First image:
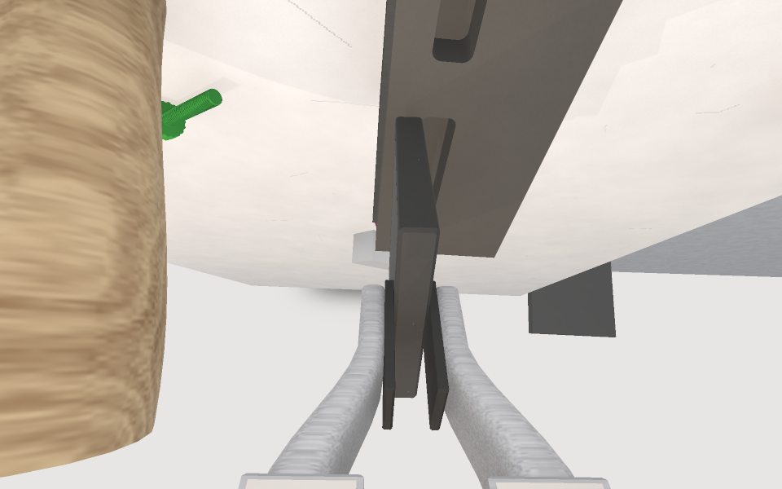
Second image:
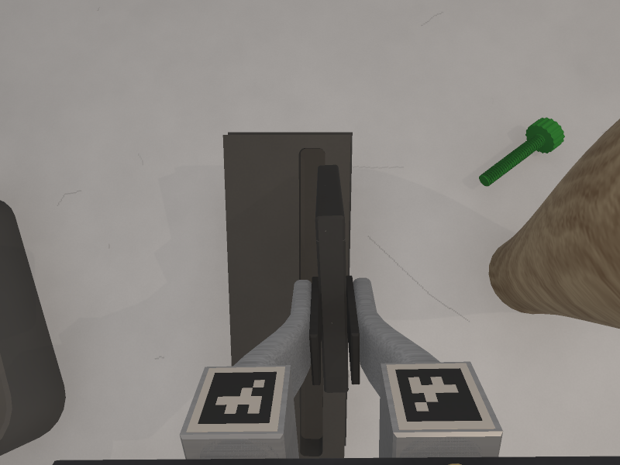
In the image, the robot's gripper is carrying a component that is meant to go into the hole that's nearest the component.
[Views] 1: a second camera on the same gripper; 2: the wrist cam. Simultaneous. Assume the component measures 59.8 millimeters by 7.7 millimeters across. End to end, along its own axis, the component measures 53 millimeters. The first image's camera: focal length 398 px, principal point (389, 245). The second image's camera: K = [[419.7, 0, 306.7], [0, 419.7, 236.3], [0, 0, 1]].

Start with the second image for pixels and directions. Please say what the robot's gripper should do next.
Swing the component's tail end 13.0° up in the image, pivoting on its leading end. Turn it 2.8° clockwise, as seen from its tail end. Shift the component 7.8 mm left and 4.0 mm up in the image. Then push it straight in.
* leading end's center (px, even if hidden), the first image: (403, 203)
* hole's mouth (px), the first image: (423, 192)
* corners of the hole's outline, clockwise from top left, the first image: (421, 116), (457, 118), (425, 246), (400, 244)
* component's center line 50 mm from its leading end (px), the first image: (409, 321)
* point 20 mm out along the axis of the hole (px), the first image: (426, 236)
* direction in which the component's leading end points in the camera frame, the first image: [0.00, -0.64, 0.77]
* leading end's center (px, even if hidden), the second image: (330, 237)
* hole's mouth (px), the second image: (311, 224)
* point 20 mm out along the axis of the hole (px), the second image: (310, 232)
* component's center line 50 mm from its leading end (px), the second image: (333, 308)
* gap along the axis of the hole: 9.5 mm
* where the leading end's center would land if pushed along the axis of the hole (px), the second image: (330, 233)
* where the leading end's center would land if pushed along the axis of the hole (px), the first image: (403, 183)
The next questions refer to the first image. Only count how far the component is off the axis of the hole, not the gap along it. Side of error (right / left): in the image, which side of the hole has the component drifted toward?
Left
